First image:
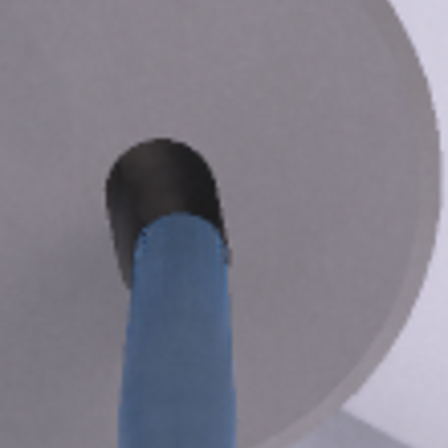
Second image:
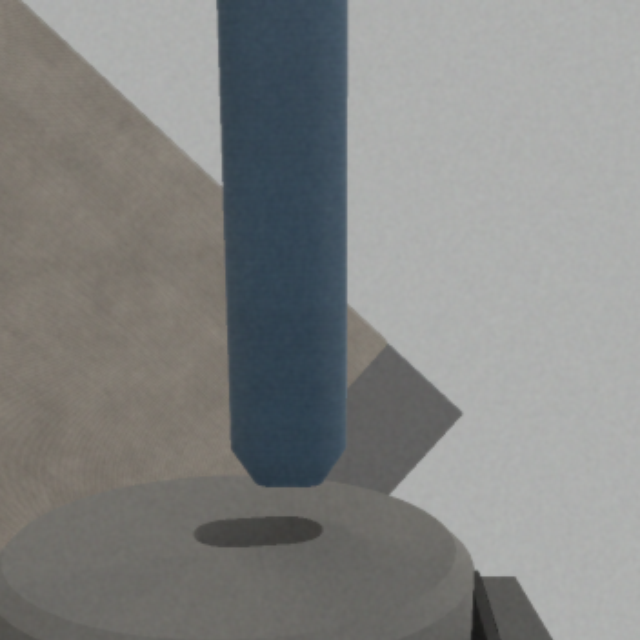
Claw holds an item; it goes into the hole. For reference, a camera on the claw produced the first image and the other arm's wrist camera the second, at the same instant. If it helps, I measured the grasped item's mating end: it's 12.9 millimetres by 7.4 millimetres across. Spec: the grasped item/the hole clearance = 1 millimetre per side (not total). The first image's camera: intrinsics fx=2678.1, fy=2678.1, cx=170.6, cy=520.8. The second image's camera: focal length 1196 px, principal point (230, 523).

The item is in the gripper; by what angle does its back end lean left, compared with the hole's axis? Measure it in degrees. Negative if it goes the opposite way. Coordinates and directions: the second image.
0
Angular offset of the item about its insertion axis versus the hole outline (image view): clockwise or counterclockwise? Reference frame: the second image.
clockwise
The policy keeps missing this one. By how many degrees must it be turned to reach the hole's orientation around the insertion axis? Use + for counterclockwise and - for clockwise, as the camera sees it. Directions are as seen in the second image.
12°
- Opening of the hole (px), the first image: (167, 226)
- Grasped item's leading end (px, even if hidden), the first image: (179, 282)
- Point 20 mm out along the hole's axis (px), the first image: (166, 277)
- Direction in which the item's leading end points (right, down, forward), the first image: [0.01, -0.29, 0.96]
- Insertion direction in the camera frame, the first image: [0.00, -0.30, 0.95]
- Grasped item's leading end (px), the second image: (288, 481)
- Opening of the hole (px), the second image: (258, 531)
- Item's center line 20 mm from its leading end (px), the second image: (286, 302)
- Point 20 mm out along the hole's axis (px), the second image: (254, 356)
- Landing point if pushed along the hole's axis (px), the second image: (289, 528)
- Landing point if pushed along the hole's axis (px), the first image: (179, 268)
